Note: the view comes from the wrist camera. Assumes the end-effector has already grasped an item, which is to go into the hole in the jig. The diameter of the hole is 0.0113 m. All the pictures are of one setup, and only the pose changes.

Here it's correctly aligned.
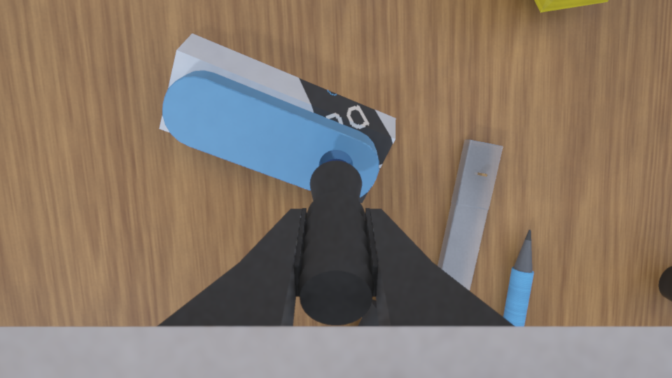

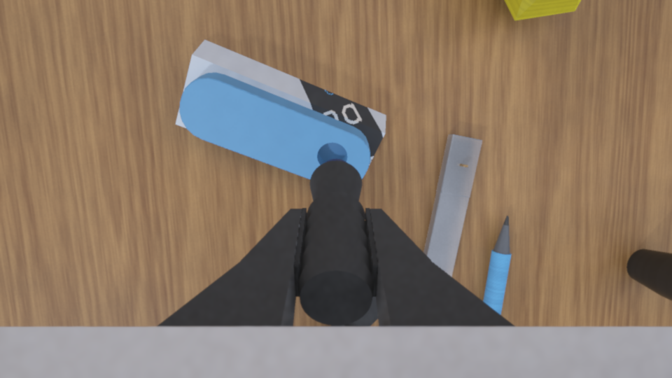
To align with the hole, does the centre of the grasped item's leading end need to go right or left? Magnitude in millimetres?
left, 1.3 mm

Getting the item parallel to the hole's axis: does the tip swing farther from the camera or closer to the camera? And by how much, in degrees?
0°

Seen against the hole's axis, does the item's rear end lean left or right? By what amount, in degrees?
0°
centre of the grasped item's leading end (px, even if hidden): [335, 173]
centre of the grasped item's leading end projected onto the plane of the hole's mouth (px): [335, 146]

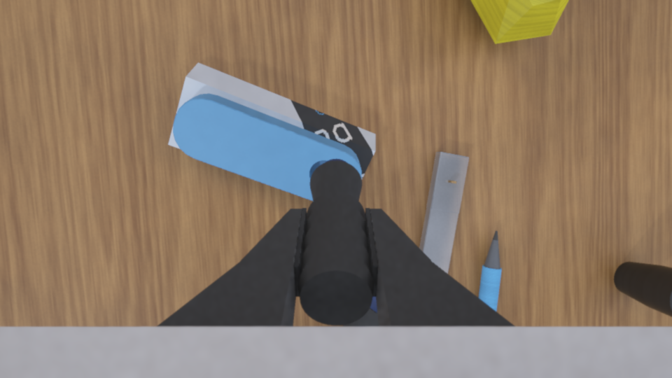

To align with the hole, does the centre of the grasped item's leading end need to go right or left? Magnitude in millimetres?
left, 4.1 mm

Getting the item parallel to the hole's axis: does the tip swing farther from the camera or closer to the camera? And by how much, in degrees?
farther, 4°

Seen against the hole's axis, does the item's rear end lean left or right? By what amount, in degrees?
left, 2°
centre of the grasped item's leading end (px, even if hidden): [335, 173]
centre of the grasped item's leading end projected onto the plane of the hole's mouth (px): [333, 150]

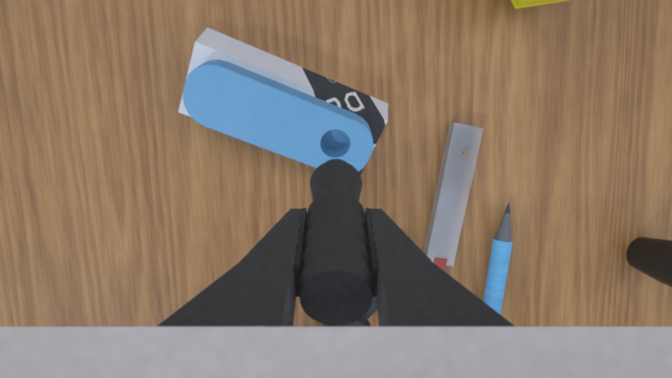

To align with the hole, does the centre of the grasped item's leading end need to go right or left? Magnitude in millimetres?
0.0 mm

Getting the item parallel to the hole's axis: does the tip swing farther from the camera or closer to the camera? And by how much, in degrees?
0°

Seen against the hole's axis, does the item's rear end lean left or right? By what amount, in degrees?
left, 1°
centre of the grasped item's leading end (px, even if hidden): [335, 173]
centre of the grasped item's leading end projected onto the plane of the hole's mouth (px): [335, 144]
